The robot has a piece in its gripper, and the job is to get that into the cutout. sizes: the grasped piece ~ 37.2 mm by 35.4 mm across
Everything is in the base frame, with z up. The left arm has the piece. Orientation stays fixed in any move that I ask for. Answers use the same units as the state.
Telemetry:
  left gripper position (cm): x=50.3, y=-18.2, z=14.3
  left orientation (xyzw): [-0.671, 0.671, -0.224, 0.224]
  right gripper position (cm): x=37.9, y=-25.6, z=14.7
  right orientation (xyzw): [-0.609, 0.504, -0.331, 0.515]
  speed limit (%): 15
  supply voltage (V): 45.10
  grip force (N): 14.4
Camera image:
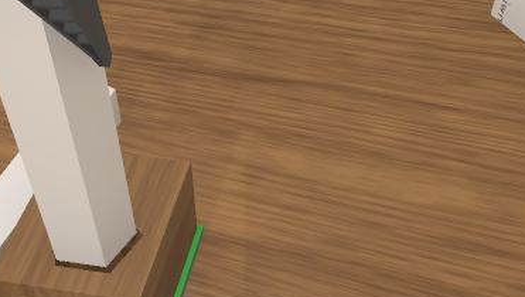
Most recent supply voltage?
45.10 V
